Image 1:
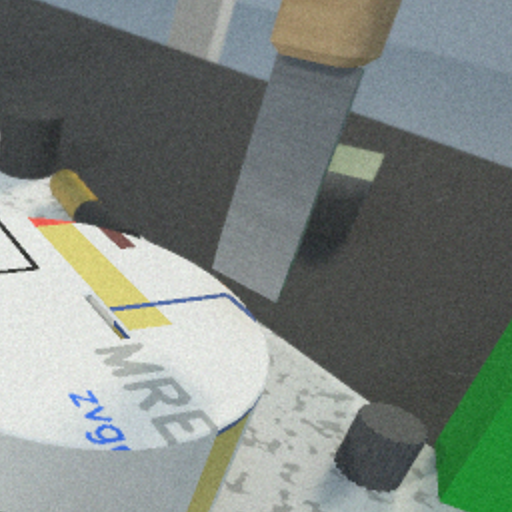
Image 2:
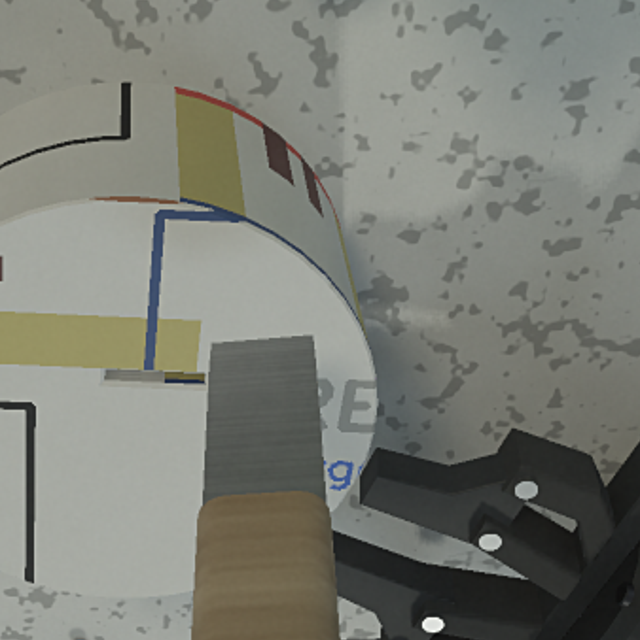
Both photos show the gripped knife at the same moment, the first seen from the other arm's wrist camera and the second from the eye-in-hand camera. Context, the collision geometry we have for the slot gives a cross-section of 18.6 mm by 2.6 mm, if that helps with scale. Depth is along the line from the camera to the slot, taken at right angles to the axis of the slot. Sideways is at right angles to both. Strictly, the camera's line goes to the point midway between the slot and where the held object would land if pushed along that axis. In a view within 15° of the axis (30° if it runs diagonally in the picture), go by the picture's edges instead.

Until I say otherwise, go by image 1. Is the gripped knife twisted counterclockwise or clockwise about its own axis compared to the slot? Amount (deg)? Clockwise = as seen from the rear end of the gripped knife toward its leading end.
Counterclockwise, 11°
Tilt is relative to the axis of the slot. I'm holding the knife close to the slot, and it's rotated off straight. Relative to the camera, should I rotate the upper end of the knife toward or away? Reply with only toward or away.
toward
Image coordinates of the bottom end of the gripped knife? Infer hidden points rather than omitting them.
(243, 284)
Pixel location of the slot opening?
(106, 313)
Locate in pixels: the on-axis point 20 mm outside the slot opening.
(124, 239)
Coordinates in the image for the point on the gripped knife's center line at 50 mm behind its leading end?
(325, 40)
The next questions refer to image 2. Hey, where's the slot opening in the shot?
(155, 379)
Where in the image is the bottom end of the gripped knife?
(262, 340)
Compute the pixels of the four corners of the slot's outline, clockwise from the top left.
(104, 371), (206, 375), (205, 387), (104, 382)
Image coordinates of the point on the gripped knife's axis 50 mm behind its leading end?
(264, 534)
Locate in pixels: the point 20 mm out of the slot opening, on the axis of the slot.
(156, 447)
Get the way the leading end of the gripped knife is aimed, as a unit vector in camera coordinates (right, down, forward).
[0.09, -0.56, 0.82]
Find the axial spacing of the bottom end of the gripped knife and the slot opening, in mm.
15.6 mm
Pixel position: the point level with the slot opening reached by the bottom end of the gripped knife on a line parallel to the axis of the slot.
(255, 289)
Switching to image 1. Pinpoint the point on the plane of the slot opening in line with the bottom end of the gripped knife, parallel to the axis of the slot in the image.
(222, 343)
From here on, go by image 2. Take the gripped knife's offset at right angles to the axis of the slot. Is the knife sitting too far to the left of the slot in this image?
No
